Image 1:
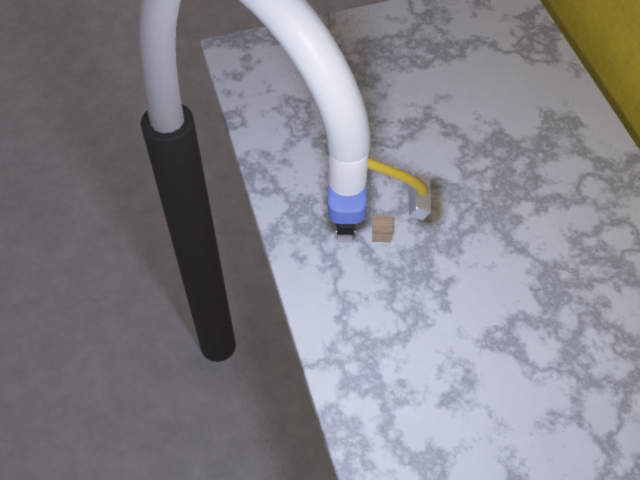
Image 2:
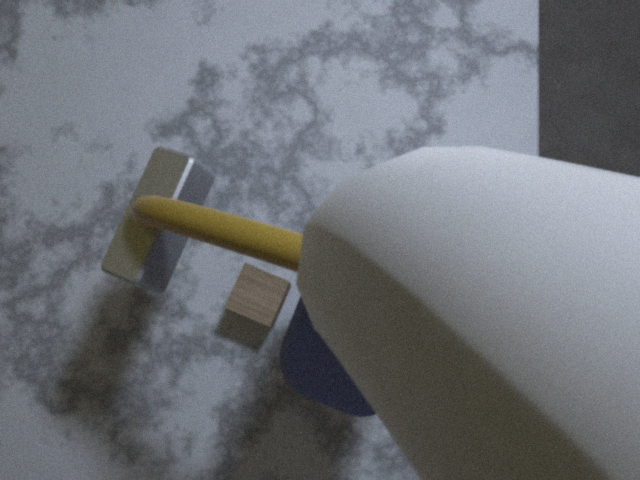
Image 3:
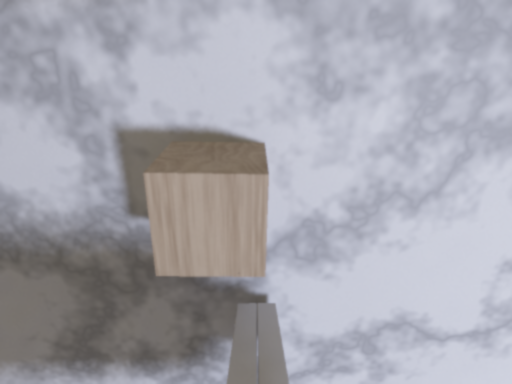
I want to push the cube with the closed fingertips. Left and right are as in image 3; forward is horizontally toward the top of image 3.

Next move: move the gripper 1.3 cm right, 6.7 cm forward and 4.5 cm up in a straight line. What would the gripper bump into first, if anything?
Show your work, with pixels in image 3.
Path of the gripper's tip: (257, 325) to (330, 234)
Height above the table: 0.5 cm to 5.0 cm
After 3.9 cm, a finger hits the cube at (265, 268).
Answer: The cube
